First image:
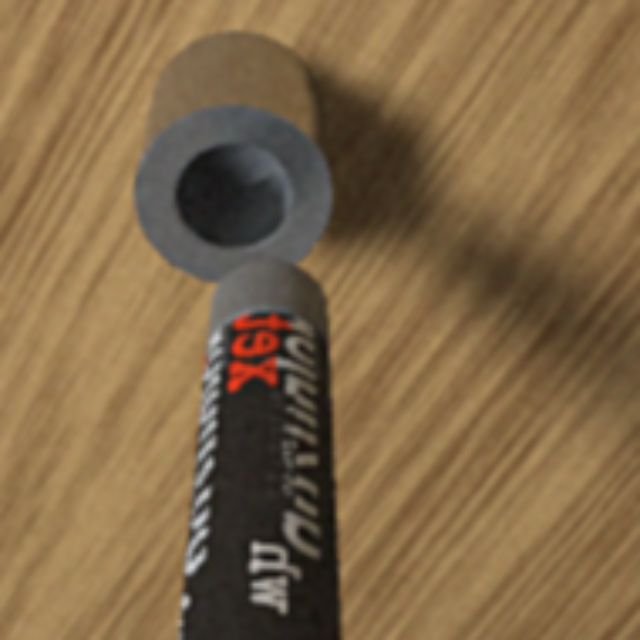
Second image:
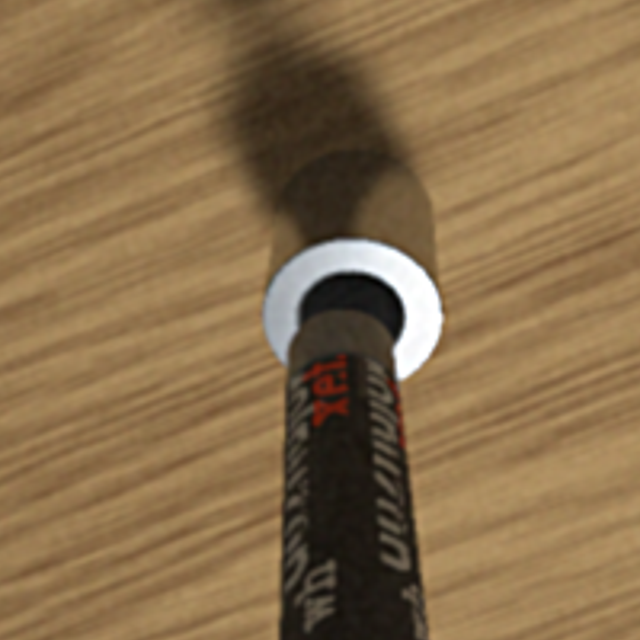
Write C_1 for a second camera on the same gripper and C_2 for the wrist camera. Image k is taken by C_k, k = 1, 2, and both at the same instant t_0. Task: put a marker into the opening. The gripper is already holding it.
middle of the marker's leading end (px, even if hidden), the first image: [269, 306]
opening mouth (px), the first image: [233, 198]
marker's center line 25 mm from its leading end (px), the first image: [266, 420]
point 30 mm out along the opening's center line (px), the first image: [228, 296]
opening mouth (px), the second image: [351, 318]
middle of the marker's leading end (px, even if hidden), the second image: [340, 354]
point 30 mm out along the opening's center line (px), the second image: [347, 429]
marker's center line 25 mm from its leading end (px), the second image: [345, 455]
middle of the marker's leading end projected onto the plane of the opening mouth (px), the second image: [344, 277]
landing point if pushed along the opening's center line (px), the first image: [269, 233]
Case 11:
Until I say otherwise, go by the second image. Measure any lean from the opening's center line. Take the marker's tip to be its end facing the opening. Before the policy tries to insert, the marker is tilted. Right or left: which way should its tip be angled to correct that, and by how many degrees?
Right, 2.8 degrees
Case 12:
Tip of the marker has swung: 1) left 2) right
1
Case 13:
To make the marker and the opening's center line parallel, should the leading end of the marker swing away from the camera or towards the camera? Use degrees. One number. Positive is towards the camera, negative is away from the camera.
2.4
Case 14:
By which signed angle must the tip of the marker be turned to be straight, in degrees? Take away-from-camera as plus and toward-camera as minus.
-2.4°
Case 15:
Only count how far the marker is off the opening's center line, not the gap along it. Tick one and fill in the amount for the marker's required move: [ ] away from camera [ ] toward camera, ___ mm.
Away from camera, 7.8 mm
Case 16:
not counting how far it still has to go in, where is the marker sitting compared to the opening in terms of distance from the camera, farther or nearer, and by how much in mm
nearer, 7.8 mm
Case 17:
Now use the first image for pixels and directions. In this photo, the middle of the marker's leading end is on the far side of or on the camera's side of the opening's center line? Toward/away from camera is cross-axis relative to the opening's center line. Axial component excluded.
far side
